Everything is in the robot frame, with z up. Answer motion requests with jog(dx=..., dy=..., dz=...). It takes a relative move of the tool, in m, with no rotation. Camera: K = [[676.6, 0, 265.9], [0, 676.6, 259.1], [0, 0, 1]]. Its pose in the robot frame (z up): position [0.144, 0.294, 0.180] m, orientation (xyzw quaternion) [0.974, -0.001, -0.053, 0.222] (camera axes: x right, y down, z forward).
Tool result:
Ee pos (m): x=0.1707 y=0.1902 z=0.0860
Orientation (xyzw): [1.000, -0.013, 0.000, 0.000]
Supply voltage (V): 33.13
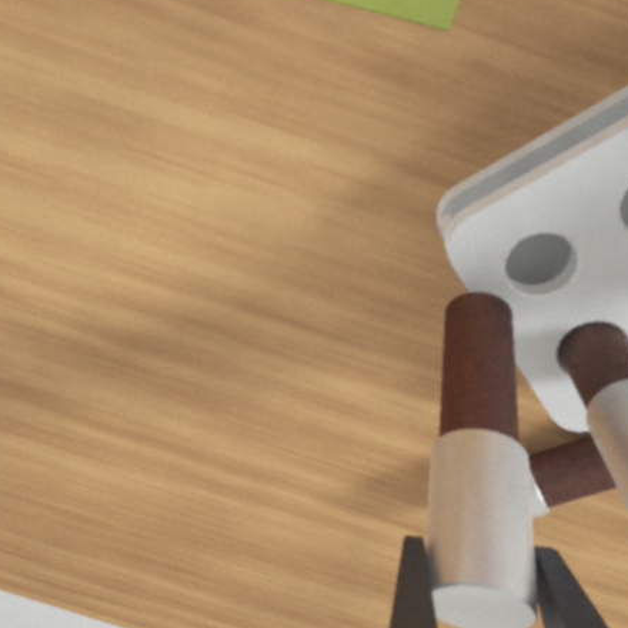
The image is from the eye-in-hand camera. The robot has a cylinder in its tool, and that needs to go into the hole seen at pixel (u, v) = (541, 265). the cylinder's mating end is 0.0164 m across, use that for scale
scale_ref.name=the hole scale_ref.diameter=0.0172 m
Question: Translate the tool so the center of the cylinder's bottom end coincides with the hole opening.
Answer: jog(dx=0.0148, dy=0.0115, dz=-0.0037)
